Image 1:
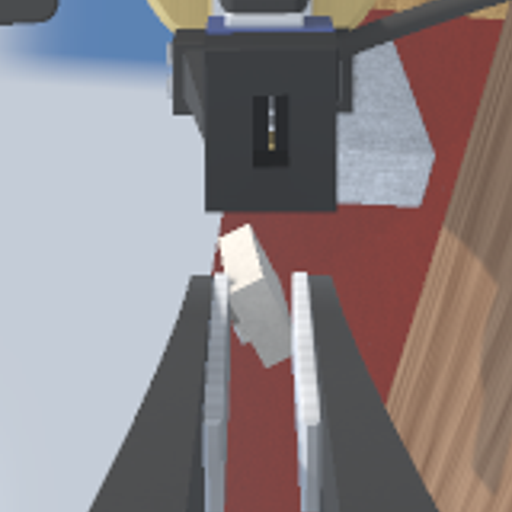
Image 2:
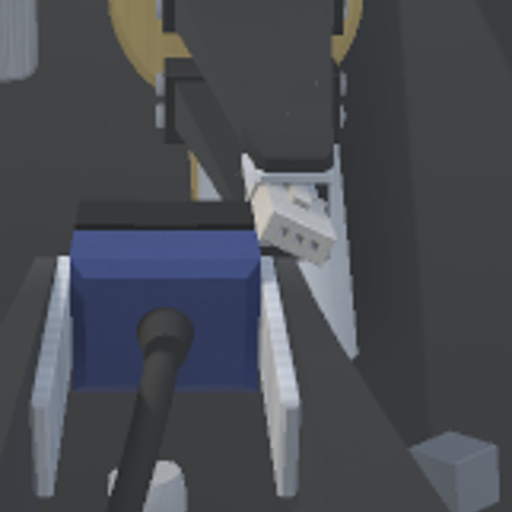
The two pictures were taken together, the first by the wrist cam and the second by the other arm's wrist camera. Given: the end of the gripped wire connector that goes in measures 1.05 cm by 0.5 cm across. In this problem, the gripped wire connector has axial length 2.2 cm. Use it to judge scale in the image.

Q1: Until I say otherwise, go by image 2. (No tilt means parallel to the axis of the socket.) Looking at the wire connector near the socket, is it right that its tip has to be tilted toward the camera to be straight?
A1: No
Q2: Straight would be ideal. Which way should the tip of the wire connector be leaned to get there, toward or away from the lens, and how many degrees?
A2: Away from the lens, 6°
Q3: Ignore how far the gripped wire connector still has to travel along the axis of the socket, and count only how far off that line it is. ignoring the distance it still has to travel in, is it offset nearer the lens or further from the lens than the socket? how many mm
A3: nearer the lens, 0.7 mm
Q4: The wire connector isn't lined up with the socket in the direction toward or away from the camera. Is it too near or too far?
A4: Too near
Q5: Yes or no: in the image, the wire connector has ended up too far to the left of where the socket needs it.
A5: No
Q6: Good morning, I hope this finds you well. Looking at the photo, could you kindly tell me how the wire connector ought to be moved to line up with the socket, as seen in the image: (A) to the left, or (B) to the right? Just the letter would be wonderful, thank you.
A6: A
